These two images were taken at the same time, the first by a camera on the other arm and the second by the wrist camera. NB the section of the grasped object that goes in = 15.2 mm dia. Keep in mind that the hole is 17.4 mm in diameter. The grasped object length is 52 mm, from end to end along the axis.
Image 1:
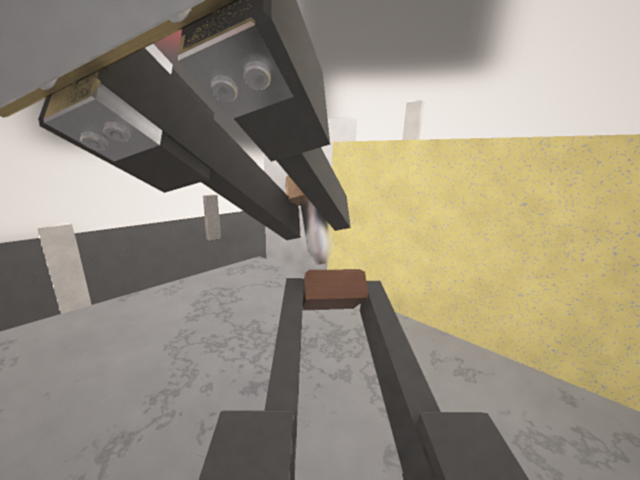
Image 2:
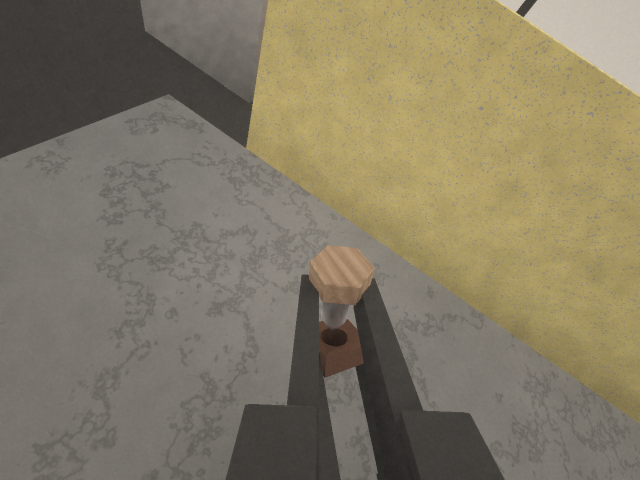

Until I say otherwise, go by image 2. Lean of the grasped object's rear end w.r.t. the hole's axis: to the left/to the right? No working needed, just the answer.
right
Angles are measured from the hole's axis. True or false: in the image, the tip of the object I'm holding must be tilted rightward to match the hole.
True
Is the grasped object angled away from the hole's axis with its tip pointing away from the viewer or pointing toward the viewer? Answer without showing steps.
away
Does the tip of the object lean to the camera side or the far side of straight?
It leans to the far side, by 20.1°.
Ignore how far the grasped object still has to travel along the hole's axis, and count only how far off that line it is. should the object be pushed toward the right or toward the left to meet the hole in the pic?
toward the right
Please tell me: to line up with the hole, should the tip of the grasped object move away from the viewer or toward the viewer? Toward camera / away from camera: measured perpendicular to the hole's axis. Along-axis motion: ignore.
toward
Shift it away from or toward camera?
Toward
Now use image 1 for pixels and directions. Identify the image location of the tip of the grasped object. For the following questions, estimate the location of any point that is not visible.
(322, 263)
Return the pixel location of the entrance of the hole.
(325, 275)
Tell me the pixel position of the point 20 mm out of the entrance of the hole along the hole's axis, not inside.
(322, 242)
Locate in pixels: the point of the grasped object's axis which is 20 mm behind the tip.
(317, 230)
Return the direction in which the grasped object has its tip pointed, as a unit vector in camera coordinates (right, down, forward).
[0.16, 0.98, -0.08]
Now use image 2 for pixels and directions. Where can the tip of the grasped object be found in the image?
(332, 324)
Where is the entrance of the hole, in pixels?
(334, 336)
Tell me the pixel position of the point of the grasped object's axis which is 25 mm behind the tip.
(336, 298)
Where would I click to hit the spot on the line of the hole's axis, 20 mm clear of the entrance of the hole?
(336, 308)
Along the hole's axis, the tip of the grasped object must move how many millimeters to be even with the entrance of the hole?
7.5 mm
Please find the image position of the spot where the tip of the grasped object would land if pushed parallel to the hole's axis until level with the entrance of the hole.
(331, 334)
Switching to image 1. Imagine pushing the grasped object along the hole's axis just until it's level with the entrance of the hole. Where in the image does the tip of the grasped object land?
(323, 276)
